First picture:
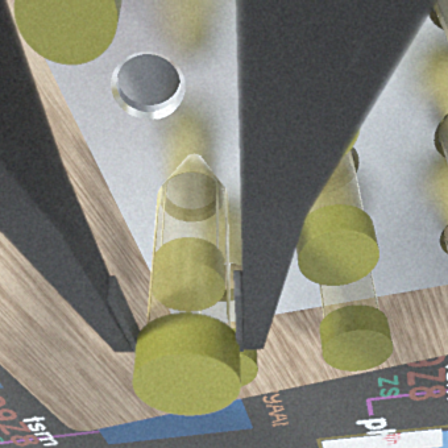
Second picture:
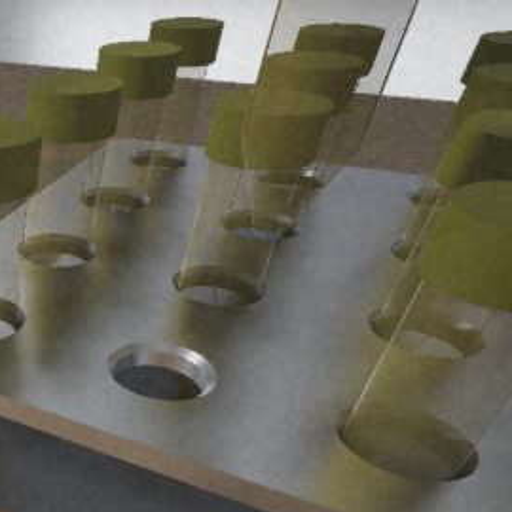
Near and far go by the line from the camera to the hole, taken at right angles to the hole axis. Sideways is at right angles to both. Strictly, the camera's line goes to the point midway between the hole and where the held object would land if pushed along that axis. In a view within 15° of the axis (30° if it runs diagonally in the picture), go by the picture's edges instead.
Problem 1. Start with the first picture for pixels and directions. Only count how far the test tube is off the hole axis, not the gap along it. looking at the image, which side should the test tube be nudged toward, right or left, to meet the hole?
left
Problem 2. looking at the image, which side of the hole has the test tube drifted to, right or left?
right
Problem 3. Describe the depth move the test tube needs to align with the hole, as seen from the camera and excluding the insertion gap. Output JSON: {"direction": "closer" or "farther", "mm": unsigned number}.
{"direction": "closer", "mm": 4.8}
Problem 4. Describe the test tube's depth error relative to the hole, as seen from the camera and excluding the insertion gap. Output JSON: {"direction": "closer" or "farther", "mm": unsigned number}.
{"direction": "farther", "mm": 4.8}
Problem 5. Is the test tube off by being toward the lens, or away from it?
Away from the lens, 4.8 mm.
